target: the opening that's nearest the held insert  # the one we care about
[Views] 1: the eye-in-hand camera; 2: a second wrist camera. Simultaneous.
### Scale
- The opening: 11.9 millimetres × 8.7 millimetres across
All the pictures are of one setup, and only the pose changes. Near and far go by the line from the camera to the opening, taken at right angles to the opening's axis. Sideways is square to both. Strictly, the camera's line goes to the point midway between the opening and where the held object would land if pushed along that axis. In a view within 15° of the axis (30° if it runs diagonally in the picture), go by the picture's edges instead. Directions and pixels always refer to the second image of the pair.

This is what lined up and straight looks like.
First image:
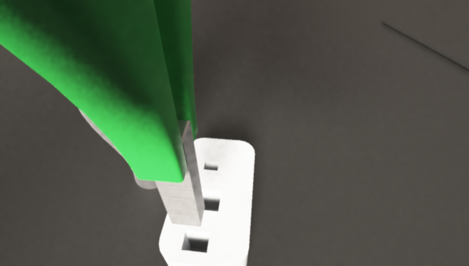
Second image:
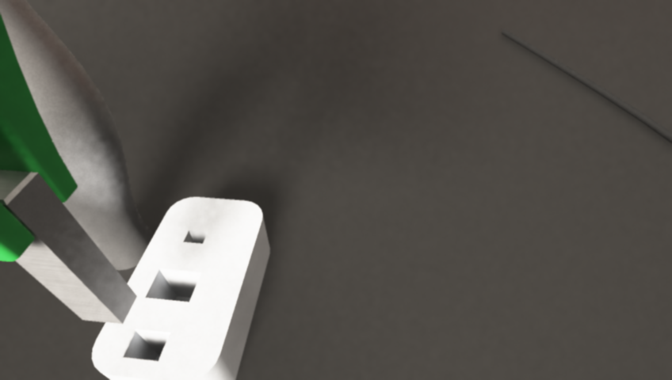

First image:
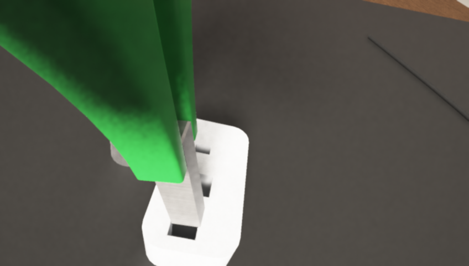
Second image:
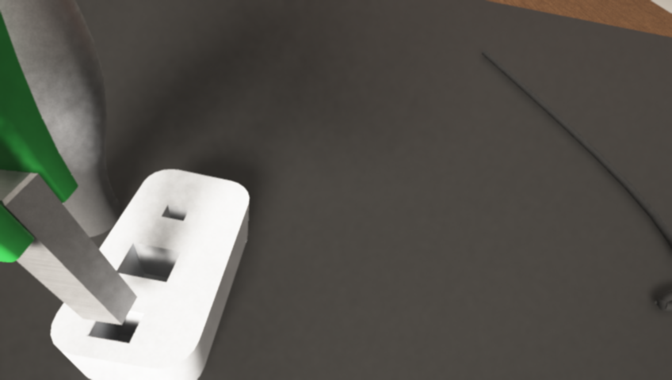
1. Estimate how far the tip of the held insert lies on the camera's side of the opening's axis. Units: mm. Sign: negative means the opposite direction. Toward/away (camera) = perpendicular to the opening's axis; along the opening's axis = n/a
1.1
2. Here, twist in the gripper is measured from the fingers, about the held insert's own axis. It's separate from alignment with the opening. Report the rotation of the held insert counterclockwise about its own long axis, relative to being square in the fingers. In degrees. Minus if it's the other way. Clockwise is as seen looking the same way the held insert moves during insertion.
-2.1
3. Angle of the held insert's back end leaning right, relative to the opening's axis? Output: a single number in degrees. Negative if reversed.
-7.1
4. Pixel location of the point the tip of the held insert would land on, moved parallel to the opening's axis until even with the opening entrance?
[121, 325]
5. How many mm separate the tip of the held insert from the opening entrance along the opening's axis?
11.5 mm

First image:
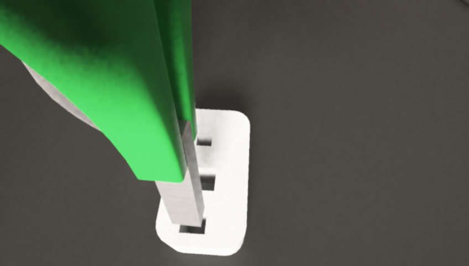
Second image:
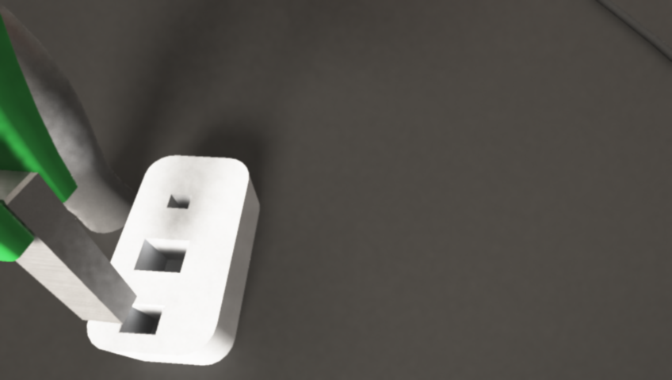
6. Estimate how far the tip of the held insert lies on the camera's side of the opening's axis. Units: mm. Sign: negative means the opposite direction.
1.6
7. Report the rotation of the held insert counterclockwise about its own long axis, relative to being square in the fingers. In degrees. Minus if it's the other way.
0.0
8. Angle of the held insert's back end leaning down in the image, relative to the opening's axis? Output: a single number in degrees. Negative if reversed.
-11.6
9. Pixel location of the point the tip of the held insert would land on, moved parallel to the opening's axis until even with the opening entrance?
[143, 323]
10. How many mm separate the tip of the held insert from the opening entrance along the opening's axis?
20.0 mm
